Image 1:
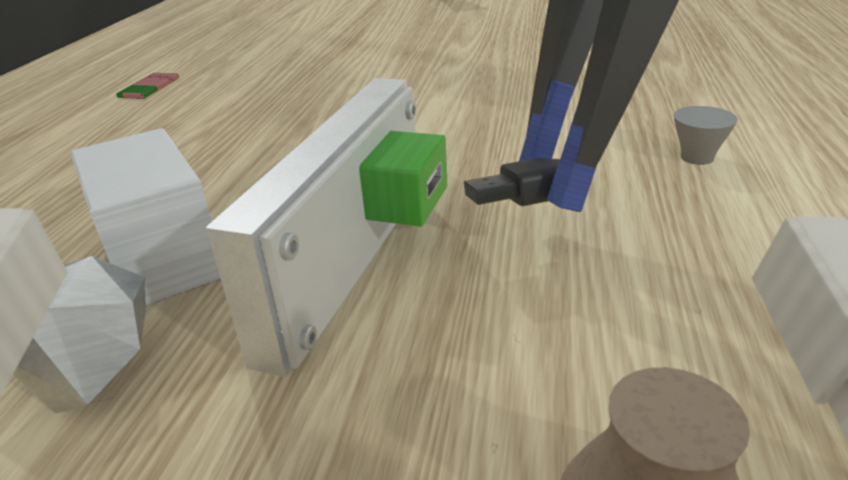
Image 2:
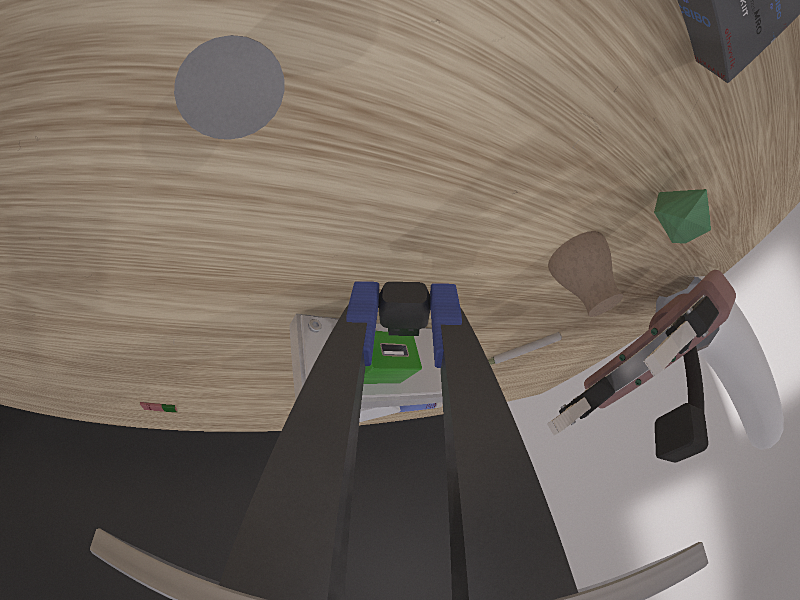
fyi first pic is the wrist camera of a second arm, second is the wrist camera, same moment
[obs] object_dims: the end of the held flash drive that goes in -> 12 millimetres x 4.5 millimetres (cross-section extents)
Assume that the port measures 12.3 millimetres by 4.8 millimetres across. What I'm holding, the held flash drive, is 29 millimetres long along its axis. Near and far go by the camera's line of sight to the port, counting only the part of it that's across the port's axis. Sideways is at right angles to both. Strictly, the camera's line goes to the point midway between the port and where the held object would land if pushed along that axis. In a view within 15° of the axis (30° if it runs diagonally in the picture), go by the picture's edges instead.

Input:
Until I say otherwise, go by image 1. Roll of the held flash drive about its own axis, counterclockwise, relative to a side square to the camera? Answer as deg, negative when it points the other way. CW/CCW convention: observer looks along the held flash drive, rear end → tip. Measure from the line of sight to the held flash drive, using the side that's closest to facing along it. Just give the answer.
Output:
+16
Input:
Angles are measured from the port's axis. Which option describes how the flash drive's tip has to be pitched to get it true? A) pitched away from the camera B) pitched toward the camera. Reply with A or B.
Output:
A
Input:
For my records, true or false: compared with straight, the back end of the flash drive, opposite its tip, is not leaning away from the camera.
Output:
False
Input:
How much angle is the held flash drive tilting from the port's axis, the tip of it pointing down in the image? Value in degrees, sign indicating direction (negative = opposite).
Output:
+16
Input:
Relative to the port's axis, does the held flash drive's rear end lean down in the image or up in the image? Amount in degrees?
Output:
16° up
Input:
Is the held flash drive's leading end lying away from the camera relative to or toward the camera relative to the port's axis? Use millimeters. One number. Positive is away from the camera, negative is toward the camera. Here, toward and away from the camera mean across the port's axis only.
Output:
+3
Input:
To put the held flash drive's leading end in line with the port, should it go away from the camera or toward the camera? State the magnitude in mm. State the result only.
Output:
3 mm toward
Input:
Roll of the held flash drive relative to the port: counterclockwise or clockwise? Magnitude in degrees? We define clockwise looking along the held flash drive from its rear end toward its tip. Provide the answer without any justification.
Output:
14° clockwise
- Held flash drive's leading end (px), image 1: x=470, y=192
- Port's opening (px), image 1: x=434, y=179
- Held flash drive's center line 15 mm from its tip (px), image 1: x=520, y=183
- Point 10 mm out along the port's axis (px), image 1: x=468, y=183
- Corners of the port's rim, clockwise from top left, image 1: x=440, y=162, x=441, y=177, x=428, y=197, x=427, y=182
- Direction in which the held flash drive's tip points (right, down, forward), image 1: [-0.97, 0.19, -0.18]
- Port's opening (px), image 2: x=394, y=350
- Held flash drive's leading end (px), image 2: x=403, y=330
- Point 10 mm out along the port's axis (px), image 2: x=408, y=339
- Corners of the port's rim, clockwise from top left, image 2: x=381, y=344, x=405, y=345, x=408, y=355, x=383, y=354
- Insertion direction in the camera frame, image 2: [-0.55, 0.54, 0.63]
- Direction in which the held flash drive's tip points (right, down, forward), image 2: [-0.03, 0.52, 0.85]
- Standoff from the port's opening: 10 mm
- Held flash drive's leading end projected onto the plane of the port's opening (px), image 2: x=390, y=342
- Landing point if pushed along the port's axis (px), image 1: x=436, y=189
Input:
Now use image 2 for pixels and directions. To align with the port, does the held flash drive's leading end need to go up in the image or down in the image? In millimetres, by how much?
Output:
4 mm down
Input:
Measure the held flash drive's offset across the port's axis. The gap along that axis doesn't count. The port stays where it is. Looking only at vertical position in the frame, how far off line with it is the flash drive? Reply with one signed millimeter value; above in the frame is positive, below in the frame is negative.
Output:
+4 mm
